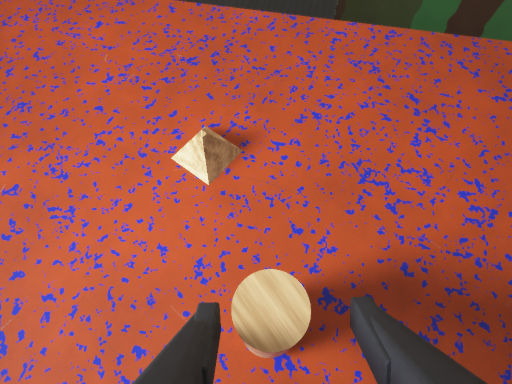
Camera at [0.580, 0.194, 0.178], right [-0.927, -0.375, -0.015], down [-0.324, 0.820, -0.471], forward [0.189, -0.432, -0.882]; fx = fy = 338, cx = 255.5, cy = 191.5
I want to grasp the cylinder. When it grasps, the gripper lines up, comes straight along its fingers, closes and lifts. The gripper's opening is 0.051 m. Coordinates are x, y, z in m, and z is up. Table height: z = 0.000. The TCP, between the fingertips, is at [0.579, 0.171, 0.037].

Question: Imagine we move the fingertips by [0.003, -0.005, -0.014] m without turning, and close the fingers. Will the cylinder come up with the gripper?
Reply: Yes

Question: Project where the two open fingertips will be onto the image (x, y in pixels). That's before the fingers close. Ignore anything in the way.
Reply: [222, 307] and [338, 302]

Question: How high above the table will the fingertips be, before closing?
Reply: 0.024 m

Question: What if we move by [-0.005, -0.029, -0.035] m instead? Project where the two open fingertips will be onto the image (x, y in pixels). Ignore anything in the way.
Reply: [259, 276] and [357, 272]

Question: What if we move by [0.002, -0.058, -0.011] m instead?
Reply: [267, 203] and [370, 200]

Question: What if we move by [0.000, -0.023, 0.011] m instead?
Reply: [242, 255] and [371, 250]

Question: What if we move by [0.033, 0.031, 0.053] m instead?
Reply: [11, 356] and [228, 347]

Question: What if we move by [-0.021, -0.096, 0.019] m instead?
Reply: [346, 121] and [457, 117]

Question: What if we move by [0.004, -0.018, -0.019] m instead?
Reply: [232, 281] and [341, 277]

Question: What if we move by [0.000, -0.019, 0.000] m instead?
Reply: [239, 272] and [361, 267]
